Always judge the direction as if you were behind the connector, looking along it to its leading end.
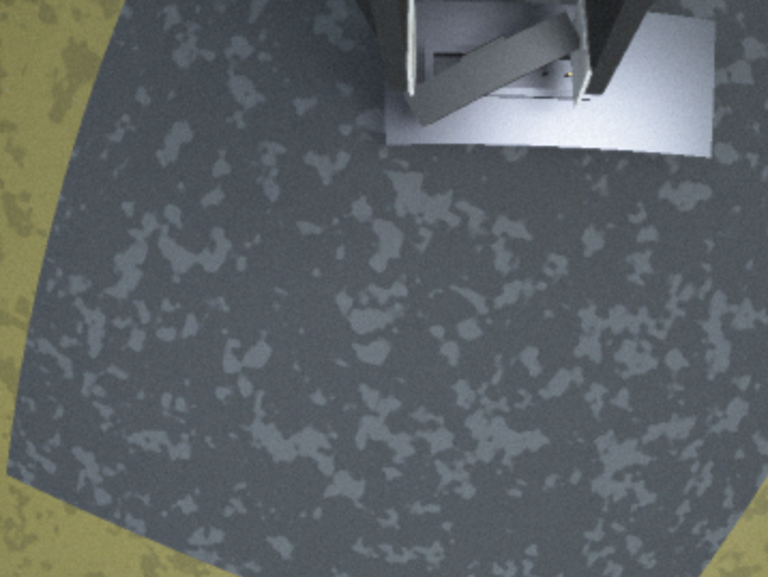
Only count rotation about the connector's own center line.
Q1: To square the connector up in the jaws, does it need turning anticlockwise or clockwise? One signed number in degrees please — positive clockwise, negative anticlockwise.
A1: 29
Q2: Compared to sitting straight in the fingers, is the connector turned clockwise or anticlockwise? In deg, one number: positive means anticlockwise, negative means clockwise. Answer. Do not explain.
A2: 29
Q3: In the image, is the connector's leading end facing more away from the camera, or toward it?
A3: Away
